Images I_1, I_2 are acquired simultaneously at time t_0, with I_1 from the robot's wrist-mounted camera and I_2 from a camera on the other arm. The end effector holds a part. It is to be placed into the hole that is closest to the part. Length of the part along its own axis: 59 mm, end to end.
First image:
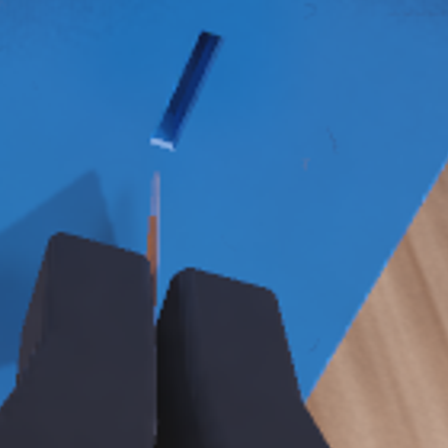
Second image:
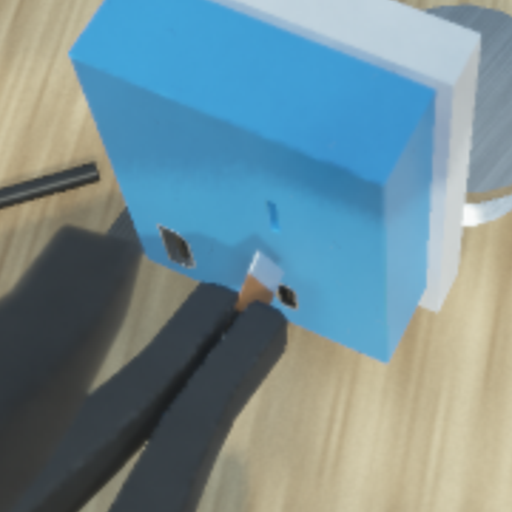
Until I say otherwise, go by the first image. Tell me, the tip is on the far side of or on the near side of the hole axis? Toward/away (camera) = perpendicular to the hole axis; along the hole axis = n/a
far side

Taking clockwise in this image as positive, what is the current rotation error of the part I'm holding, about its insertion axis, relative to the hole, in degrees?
-18.9°

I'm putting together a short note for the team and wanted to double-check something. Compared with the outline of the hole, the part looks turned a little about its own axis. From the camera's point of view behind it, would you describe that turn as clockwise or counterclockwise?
Counterclockwise

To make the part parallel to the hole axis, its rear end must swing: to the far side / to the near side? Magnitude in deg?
near side, 9.6°

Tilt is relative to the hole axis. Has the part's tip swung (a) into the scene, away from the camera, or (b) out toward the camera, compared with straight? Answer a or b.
b

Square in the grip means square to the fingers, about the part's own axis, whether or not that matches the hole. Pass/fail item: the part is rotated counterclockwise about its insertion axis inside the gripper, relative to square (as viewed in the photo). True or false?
True

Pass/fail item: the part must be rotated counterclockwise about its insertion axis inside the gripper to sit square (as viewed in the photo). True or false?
False
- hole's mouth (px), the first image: x=186, y=91
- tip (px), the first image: x=156, y=213
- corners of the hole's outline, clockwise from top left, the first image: x=201, y=33, x=220, y=39, x=171, y=146, x=153, y=140
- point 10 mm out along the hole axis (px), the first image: x=176, y=179
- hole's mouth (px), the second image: x=272, y=216
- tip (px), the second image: x=271, y=261
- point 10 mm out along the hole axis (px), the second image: x=242, y=268
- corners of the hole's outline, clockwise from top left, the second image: x=265, y=200, x=274, y=204, x=278, y=232, x=271, y=229
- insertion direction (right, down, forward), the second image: [0.43, -0.81, 0.40]
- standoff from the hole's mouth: 0.004 m
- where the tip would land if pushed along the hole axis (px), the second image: x=282, y=242
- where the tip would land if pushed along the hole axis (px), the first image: x=160, y=180

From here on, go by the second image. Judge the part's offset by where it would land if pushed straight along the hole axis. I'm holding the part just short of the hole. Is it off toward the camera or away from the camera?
It's off away from the camera.

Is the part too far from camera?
Yes
